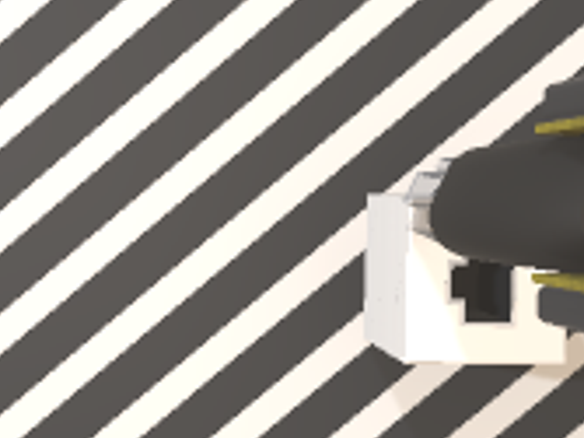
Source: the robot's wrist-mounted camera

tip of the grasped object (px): (442, 202)
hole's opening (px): (489, 282)
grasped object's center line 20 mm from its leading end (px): (489, 203)
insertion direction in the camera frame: [-0.01, -0.08, 1.00]
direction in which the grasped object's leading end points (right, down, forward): [0.00, -0.05, 1.00]
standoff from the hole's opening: 0.8 mm
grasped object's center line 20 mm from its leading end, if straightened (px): (490, 207)
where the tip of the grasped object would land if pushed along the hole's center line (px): (440, 202)
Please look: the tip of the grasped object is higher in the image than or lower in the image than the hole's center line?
higher
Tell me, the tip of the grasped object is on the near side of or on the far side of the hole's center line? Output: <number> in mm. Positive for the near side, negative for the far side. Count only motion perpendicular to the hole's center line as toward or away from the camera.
10.1
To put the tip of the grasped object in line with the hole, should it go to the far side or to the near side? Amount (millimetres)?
10.1 mm to the far side
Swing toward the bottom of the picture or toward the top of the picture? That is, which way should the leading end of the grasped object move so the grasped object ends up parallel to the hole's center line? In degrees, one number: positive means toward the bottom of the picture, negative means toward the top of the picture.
-2
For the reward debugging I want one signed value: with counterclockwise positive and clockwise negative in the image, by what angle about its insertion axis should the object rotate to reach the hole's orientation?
24°
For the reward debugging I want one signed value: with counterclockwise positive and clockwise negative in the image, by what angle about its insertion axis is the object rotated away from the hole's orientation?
-24°
